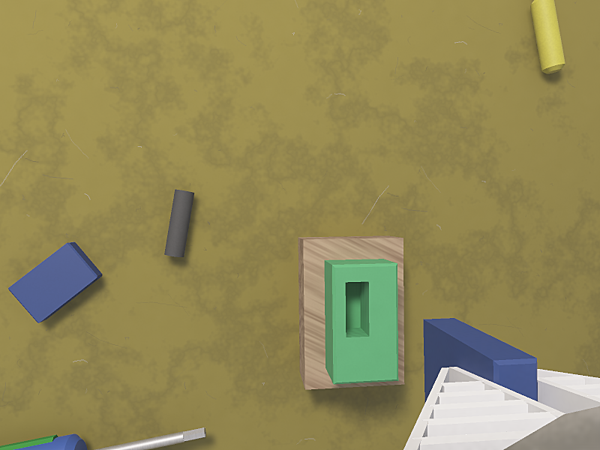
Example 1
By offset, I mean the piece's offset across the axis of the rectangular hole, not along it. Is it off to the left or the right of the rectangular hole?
right
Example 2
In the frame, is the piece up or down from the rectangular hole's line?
It's up from the line in the frame.
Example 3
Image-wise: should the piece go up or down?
Down
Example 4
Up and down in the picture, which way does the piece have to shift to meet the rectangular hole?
Down
